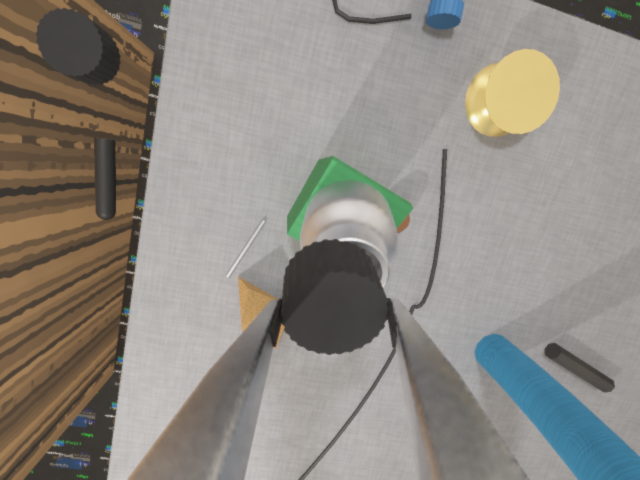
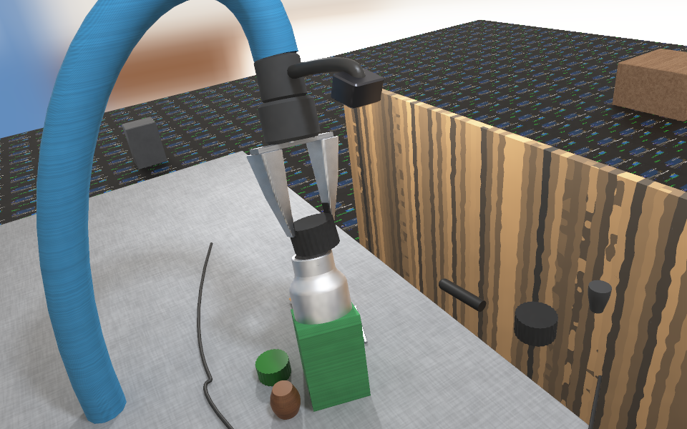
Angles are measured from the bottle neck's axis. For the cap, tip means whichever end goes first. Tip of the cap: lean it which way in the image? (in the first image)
Right
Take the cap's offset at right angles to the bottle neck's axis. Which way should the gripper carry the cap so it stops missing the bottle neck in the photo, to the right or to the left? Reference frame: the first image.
It should carry it to the right.
